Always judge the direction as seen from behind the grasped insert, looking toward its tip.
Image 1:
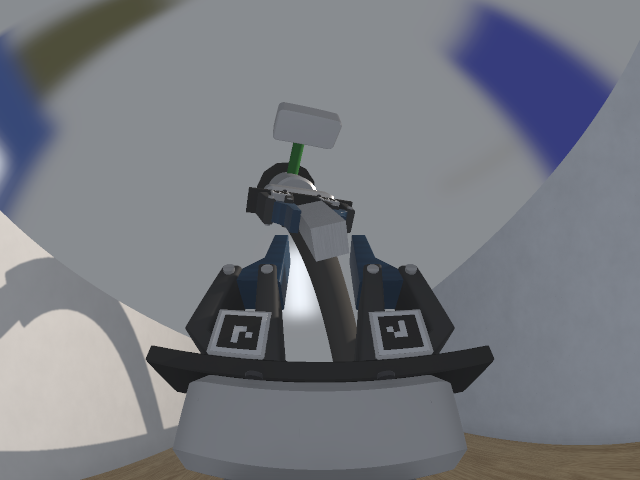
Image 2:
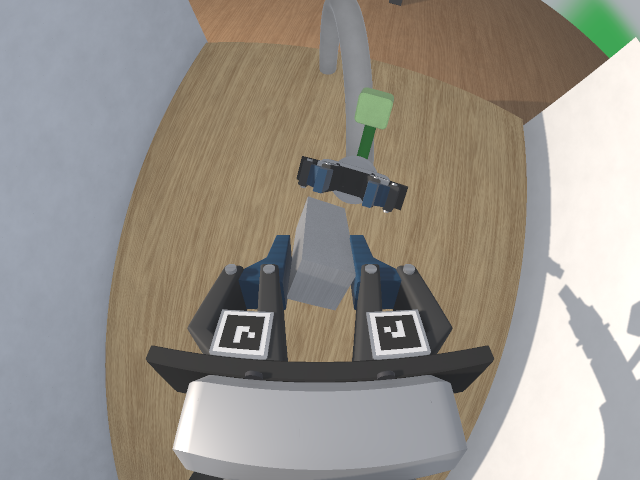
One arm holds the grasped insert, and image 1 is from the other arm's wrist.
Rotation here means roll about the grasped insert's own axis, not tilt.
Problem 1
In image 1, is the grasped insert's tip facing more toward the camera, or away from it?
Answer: toward

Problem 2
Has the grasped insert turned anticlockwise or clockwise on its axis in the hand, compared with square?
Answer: clockwise

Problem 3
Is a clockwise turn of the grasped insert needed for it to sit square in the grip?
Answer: no
